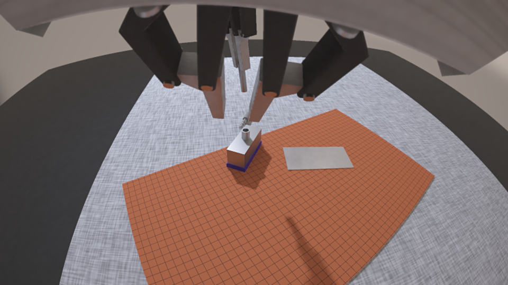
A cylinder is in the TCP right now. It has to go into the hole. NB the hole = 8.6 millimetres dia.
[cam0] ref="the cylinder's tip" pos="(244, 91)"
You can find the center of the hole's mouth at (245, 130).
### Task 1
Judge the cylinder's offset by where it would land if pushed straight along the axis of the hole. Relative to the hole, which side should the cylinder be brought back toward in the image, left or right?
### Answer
Right
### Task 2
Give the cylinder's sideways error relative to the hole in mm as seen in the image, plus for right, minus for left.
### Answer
-2 mm
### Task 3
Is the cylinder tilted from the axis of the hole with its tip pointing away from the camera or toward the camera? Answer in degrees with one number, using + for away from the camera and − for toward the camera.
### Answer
3
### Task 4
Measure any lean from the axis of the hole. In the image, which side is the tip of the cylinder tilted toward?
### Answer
Right
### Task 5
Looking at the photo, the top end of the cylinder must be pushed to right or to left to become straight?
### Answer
right
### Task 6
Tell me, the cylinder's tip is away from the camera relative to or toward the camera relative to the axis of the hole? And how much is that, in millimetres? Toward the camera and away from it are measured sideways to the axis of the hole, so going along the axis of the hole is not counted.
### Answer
Hard to tell from this view: probably between 6 mm toward and 5 mm away. A closer look or another angle would help.
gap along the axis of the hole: 59 mm
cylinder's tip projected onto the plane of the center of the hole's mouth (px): (244, 130)
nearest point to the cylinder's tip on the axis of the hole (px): (246, 90)
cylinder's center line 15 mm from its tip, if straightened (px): (244, 79)
